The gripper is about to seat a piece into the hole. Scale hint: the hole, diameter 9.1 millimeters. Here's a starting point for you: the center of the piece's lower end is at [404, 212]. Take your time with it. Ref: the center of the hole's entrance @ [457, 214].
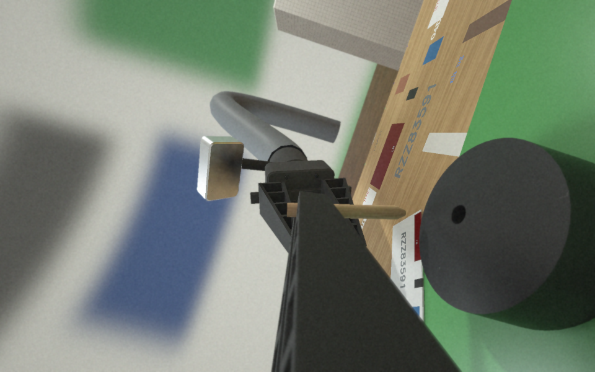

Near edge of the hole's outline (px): [464, 216]
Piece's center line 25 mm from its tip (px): [360, 211]
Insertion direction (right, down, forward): [0.96, 0.28, 0.07]
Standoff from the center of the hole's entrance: 10.8 mm
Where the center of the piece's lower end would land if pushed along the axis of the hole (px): [422, 218]
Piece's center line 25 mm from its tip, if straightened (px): [362, 200]
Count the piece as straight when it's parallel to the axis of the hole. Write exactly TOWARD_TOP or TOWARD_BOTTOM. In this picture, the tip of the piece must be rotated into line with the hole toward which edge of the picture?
TOWARD_BOTTOM
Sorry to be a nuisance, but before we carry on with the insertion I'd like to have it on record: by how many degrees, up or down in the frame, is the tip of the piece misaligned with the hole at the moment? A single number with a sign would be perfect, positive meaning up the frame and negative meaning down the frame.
+15°
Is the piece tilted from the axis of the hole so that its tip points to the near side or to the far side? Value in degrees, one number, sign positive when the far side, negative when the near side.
-1
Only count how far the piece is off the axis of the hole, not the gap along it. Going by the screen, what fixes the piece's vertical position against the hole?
Bring it higher
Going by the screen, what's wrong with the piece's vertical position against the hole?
It's low
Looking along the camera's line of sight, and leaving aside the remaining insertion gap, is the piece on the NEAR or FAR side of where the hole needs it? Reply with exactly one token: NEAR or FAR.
FAR
